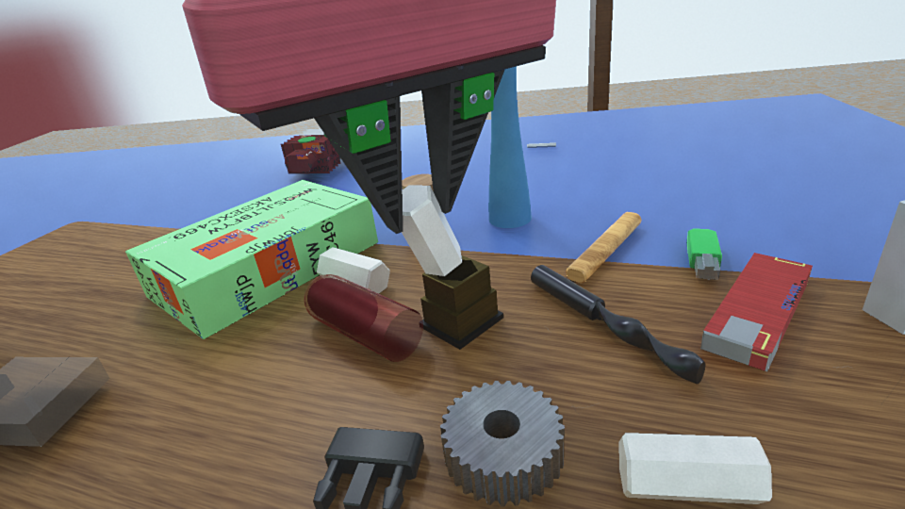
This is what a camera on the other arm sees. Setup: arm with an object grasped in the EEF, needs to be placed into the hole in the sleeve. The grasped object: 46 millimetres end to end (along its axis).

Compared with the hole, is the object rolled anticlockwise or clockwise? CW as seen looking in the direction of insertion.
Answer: Clockwise

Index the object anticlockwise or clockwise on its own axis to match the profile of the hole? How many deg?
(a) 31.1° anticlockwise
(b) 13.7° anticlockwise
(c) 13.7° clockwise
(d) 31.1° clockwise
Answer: b

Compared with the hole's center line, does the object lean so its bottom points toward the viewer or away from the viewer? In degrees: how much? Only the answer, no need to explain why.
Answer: 15.8° away

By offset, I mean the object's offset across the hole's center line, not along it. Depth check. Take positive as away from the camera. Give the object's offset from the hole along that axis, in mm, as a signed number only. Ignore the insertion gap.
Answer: +1.6

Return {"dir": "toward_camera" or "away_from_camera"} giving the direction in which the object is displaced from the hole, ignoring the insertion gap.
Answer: {"dir": "away_from_camera"}
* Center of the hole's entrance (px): (455,269)
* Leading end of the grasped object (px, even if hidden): (443,261)
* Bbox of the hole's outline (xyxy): [434, 259, 477, 280]
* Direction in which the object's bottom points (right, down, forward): [0.34, 0.65, 0.68]
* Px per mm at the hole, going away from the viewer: 1.0
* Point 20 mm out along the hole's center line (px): (451,235)
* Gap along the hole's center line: 0.0048 m
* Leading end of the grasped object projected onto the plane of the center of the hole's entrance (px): (444,269)
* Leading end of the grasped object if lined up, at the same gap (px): (454,261)
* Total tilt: 21.7°
